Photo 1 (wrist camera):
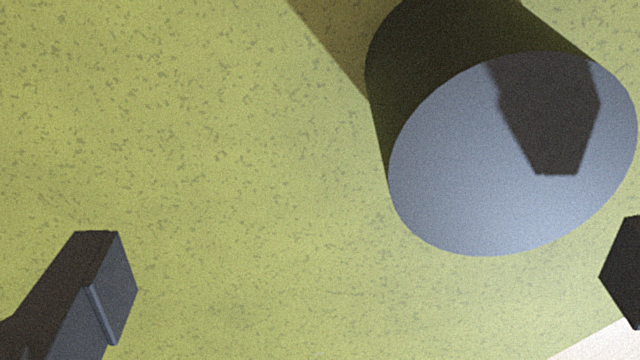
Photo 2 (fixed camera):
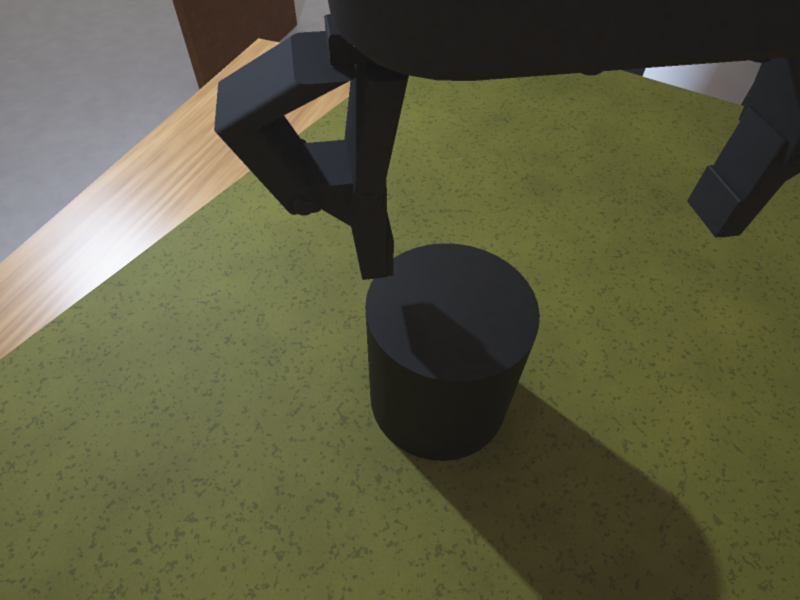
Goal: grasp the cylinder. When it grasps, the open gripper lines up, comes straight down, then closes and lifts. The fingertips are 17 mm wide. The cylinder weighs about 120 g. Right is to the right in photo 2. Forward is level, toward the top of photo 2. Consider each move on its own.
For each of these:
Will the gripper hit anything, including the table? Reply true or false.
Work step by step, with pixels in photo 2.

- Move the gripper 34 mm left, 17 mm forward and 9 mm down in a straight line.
Path of the gripper's tip: (550, 236) to (436, 218)
Height above the table: 73 mm to 64 mm
Nothing is in the way.
Answer: false

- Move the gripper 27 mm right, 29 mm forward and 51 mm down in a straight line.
Path of the gripper's tip: (550, 236) to (573, 275)
Height above the table: 73 mm to 22 mm
After 19 mm, a finger hits the cylinder at (408, 250).
Answer: true

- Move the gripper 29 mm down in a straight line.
Path of the gripper's tip: (550, 236) to (529, 296)
Height above the table: 73 mm to 43 mm
After 15 mm, a finger hits the cylinder at (388, 307).
Answer: true

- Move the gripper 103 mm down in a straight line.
Path of the gripper's tip: (550, 236) to (496, 395)
Height above the table: 73 mm to -30 mm
After 15 mm, a finger hits the cylinder at (388, 307).
Answer: true
